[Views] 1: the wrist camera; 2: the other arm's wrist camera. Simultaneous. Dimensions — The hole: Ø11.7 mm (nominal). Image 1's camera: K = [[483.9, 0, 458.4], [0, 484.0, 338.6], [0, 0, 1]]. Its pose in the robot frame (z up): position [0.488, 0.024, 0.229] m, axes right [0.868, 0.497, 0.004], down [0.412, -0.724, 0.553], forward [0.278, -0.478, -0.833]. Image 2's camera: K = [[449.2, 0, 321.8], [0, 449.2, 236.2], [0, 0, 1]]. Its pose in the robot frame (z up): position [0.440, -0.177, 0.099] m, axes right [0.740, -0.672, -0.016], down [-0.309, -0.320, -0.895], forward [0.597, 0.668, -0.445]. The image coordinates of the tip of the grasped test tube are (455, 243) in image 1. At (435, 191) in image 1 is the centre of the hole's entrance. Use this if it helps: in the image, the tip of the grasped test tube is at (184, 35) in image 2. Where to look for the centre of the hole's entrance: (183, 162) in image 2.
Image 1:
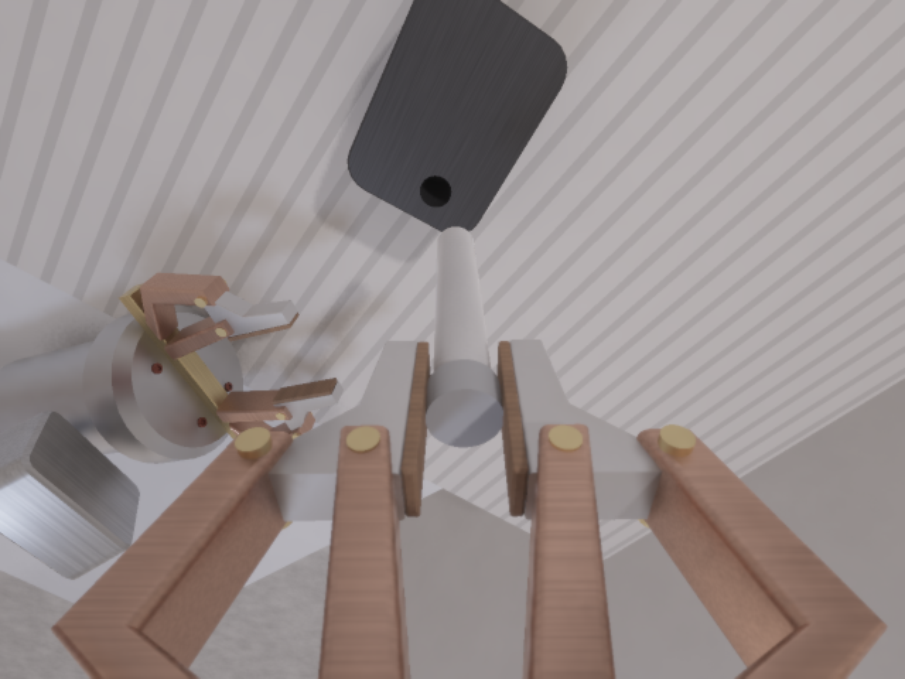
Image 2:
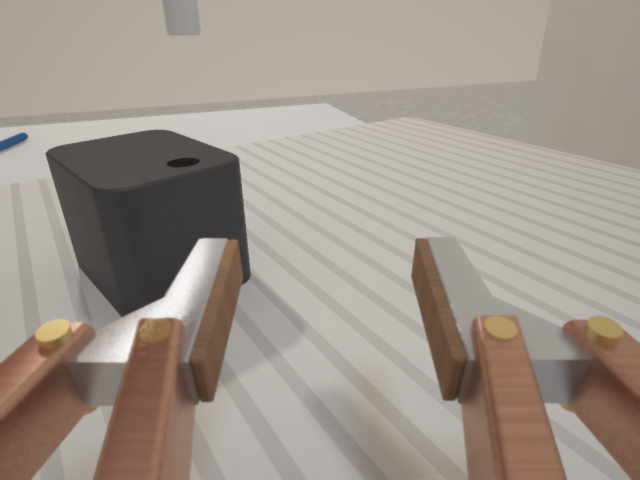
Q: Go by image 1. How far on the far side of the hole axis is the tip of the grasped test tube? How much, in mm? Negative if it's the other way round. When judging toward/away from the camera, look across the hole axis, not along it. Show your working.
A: Image 1: tip at (455, 243), hole at (435, 191)
Image 2: tip at (184, 35), hole at (183, 162)
Let g be the gap along the axis, d the offset away from image 1's camera, and s the offset to the right in image 1
s ≈ 7.6 mm
In image 1 it looks 13.8 mm out along the axis: 0.29 g + 0.95 d - 0.07 s = 13.8
In image 2 it looks 41.2 mm out along the axis: 0.96 g - 0.18 d + 0.21 s = 41.2
Solving: g = 41.7 mm, d = 2.4 mm
=> 2.4
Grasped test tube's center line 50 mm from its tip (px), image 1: (460, 334)
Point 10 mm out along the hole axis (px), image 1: (434, 200)
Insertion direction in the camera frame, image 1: [0.00, -0.55, 0.83]
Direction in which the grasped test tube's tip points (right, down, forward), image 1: [-0.03, -0.55, 0.83]
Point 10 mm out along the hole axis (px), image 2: (178, 134)
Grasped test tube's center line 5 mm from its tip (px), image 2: (182, 18)
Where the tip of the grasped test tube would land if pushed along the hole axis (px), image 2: (201, 157)
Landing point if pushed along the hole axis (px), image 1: (455, 199)

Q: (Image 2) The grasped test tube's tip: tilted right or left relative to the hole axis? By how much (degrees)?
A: Left, 1°
